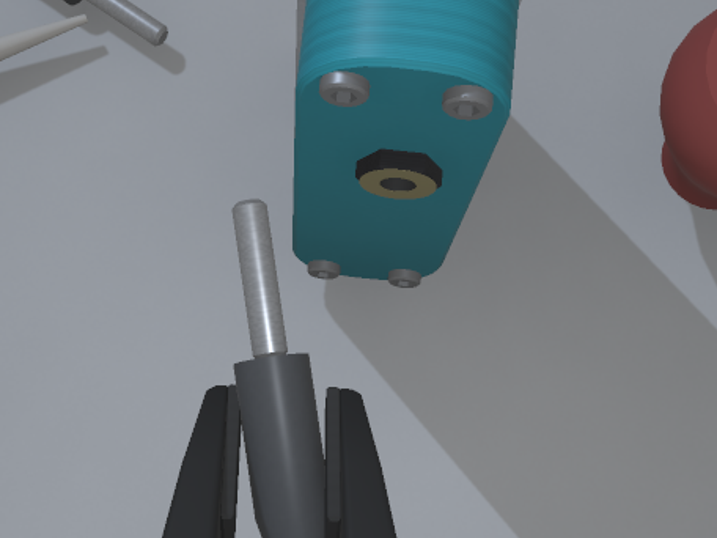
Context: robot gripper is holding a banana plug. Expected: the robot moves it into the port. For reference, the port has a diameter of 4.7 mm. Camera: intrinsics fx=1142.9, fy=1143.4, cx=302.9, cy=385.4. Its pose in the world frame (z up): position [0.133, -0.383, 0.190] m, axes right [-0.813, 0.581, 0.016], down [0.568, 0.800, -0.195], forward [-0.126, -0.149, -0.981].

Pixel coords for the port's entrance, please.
(397, 184)
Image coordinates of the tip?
(248, 202)
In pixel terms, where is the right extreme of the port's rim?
(416, 186)
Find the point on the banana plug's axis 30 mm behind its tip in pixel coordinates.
(286, 465)
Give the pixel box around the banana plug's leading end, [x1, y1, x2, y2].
[236, 198, 260, 205]
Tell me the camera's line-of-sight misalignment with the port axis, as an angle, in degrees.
68 deg
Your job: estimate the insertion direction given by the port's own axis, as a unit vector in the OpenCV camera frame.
[0.11, -0.97, 0.20]
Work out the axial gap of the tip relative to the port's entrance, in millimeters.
9.9 mm
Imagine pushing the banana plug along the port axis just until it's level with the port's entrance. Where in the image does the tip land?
(258, 121)
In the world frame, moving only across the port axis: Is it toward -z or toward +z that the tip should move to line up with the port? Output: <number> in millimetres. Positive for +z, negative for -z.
-14.7
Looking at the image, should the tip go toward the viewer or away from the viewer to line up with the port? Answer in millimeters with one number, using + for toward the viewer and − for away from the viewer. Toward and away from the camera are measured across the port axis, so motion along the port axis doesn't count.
-14.6
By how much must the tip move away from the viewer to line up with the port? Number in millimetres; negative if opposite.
14.6
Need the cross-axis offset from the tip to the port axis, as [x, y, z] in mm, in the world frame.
[-13.1, 11.7, -14.7]
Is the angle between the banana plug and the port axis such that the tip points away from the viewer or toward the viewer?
toward
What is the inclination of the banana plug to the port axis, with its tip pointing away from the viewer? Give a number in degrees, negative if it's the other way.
-8
